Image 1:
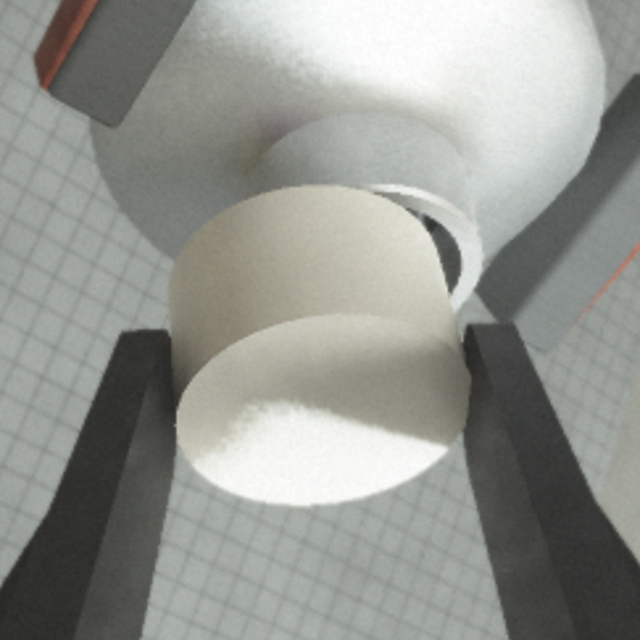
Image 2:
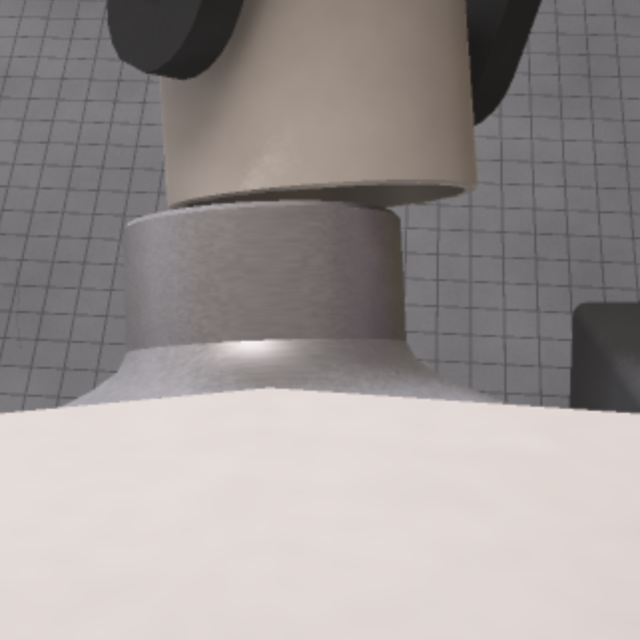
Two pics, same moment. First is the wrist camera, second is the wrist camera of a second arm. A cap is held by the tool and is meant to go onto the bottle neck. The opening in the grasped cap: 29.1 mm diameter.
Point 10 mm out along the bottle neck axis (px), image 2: [256, 122]
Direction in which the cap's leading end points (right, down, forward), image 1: [-0.12, -0.74, 0.66]
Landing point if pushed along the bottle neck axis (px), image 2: [322, 223]
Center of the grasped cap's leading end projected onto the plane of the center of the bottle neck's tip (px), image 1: [303, 273]
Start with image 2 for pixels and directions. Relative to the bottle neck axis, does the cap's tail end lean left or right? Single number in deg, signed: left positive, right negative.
1
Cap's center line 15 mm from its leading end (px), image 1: [320, 386]
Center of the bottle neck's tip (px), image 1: [366, 274]
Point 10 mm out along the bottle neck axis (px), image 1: [374, 338]
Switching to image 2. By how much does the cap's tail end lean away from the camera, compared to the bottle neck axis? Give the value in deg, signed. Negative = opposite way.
-3
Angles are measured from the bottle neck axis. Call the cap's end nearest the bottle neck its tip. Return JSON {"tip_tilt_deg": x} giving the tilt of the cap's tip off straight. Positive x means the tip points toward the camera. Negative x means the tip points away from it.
{"tip_tilt_deg": -3}
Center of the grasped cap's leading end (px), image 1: [304, 287]
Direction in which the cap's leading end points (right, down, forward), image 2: [0.06, 1.00, -0.03]
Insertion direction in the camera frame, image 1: [-0.06, -0.77, 0.64]
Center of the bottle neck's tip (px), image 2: [260, 221]
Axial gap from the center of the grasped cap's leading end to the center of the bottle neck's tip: 2.3 mm
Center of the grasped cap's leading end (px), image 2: [321, 201]
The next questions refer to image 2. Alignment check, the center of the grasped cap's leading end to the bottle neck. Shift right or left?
Left
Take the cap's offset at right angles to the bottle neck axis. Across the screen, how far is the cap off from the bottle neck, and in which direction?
6.3 mm to the right
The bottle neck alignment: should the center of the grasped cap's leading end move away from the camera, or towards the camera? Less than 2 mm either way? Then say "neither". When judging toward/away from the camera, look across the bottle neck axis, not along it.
Towards
